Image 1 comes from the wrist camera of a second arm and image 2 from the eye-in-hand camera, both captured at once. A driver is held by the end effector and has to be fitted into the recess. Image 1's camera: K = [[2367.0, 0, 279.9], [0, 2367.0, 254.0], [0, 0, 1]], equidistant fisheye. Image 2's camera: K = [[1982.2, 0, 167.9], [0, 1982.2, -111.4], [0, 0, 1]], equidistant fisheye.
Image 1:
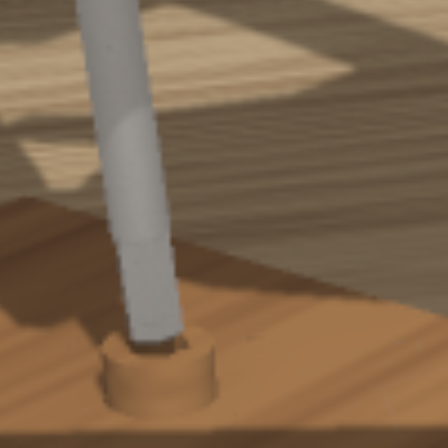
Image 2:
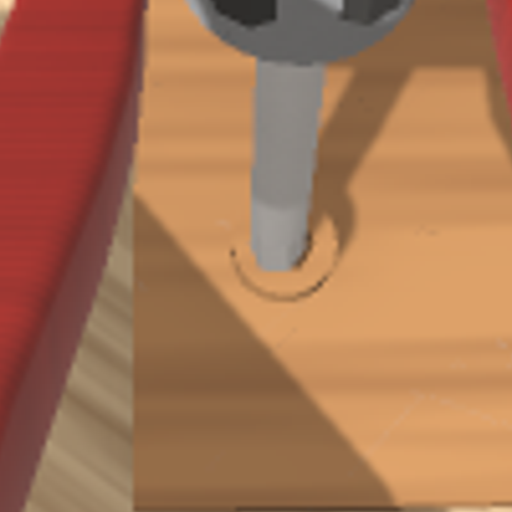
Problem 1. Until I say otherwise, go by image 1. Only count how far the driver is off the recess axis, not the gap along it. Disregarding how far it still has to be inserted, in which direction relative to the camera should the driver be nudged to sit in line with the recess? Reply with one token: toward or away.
away
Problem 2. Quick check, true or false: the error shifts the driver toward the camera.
True
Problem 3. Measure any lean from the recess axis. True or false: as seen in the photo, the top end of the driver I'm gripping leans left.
True
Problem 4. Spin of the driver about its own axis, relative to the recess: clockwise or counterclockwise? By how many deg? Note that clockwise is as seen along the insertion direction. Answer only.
7 deg clockwise
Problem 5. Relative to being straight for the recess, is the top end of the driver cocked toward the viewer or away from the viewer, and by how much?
Away from the viewer, 3°
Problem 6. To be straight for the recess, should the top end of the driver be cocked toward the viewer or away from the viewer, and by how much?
Toward the viewer, 3°
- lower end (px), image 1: (156, 334)
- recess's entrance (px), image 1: (157, 344)
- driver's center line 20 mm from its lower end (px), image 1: (125, 125)
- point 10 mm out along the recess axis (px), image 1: (151, 243)
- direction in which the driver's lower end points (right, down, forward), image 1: [0.12, 0.94, 0.32]
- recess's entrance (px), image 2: (285, 243)
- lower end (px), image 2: (276, 249)
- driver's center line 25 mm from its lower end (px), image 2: (282, 169)
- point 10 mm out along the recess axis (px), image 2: (291, 223)
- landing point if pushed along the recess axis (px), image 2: (275, 252)
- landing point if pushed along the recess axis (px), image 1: (157, 350)
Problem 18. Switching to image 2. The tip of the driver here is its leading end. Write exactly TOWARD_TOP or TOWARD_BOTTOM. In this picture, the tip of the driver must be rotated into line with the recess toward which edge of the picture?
TOWARD_TOP
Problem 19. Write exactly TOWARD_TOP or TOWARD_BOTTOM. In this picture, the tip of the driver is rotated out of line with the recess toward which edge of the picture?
TOWARD_BOTTOM
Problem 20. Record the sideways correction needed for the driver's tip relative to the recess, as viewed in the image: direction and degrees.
Left, 2°
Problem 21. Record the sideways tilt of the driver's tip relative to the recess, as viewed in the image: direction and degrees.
Right, 2°
